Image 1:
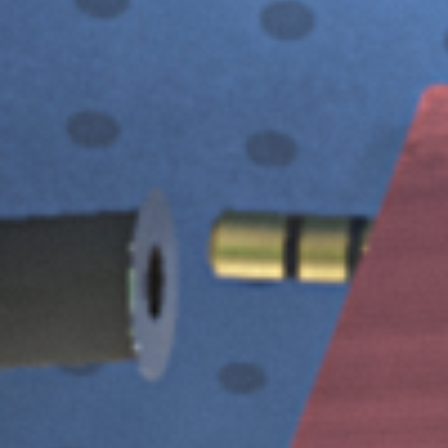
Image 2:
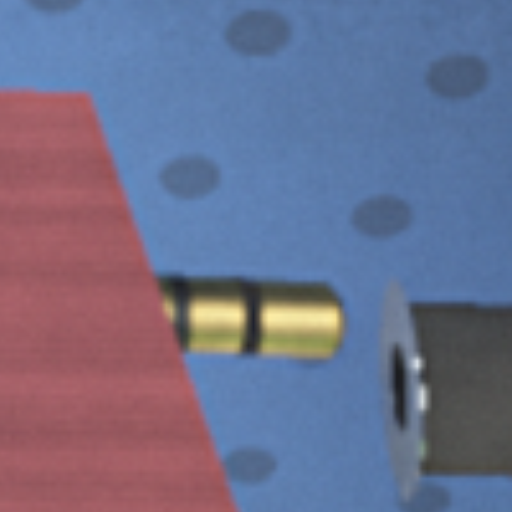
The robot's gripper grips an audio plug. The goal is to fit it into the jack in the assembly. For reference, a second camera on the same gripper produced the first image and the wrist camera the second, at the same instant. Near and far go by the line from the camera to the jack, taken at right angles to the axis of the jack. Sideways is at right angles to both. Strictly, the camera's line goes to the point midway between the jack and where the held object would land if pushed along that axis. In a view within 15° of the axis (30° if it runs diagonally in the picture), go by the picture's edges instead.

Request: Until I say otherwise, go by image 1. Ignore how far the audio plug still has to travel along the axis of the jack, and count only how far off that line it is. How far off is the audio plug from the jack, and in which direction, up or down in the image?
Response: 1.9 mm up
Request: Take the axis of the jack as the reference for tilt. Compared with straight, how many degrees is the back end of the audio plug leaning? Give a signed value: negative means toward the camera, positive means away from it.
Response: +3°
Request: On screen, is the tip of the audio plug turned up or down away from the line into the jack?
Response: up
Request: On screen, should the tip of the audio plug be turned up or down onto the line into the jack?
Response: down
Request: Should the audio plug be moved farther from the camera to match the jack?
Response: No
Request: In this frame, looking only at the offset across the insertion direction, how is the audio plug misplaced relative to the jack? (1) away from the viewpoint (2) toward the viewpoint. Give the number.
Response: 1
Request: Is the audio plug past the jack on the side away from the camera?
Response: Yes
